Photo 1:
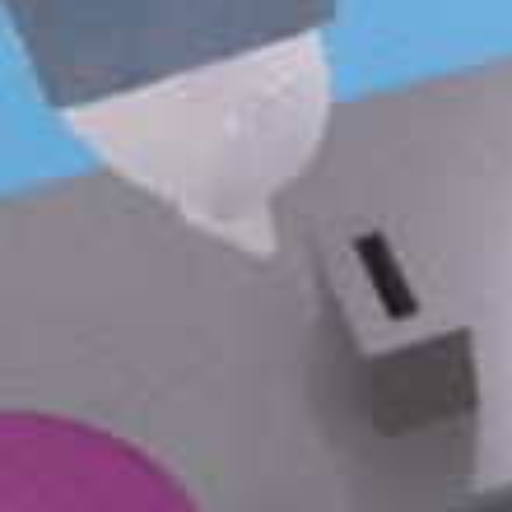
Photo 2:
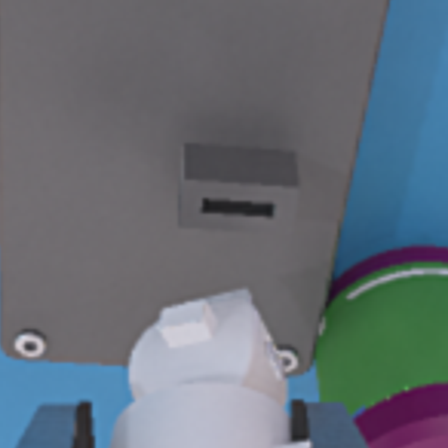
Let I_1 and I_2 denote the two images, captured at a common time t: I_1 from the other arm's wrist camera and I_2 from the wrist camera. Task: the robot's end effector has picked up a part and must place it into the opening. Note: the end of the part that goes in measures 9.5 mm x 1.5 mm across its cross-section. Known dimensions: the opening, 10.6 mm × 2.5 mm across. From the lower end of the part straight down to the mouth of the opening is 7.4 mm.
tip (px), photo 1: (231,234)
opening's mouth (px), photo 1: (385,275)
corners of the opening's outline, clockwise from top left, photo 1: (351,239), (380,230), (421,312), (390,321)
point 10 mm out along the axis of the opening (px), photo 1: (371,183)
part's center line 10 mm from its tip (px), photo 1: (200,130)
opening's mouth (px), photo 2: (238,208)
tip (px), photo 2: (219,298)
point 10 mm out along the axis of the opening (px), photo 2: (241,250)
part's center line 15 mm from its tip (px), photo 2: (209,371)
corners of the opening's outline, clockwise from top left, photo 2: (202,198), (276,203), (273,217), (201,212)
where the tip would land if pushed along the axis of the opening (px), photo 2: (218,267)
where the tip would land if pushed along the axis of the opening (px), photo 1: (245,301)
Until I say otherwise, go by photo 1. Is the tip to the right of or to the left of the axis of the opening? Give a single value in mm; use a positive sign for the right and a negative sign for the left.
-11.3
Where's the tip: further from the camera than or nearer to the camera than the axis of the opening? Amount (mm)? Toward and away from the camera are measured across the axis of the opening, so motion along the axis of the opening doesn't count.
0.1 mm nearer
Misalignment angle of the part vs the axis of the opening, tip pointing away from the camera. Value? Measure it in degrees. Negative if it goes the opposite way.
-6
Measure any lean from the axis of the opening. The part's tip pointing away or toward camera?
toward
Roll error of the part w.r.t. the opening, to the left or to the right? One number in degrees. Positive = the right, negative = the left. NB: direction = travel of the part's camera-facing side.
28
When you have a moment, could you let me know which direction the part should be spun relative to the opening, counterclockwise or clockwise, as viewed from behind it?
Clockwise
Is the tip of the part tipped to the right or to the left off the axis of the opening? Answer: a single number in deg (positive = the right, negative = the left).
3
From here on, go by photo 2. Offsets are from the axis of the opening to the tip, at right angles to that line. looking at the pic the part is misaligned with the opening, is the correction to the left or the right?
to the right
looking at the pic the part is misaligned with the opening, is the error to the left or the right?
to the left
